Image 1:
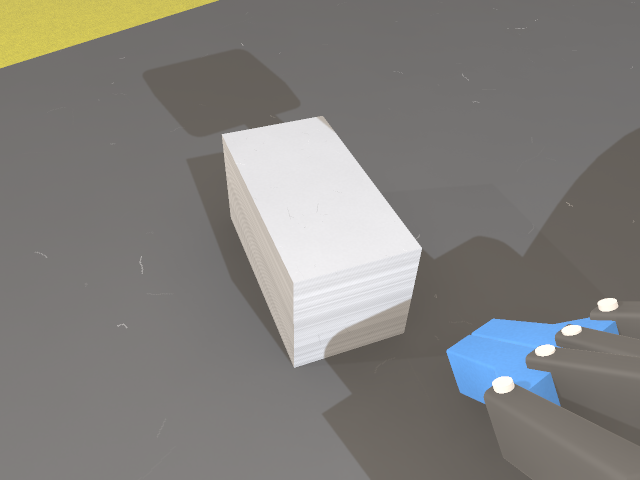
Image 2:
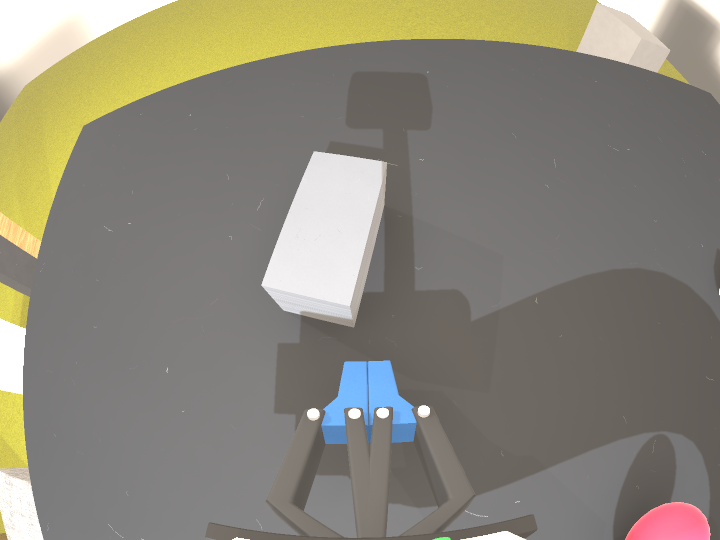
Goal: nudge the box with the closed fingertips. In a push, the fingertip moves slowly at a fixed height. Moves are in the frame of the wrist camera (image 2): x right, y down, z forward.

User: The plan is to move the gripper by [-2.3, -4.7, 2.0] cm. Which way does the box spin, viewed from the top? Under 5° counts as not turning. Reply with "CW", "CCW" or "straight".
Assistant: CW

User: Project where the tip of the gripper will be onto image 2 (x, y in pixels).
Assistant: [320, 266]

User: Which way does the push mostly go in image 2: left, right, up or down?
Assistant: up

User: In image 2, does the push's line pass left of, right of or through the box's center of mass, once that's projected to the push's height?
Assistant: Left of it

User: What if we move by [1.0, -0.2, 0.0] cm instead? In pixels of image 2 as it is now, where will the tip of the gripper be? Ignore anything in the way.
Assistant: [390, 367]

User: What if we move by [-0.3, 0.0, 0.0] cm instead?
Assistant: [360, 372]

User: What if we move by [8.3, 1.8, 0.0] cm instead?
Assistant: [530, 396]
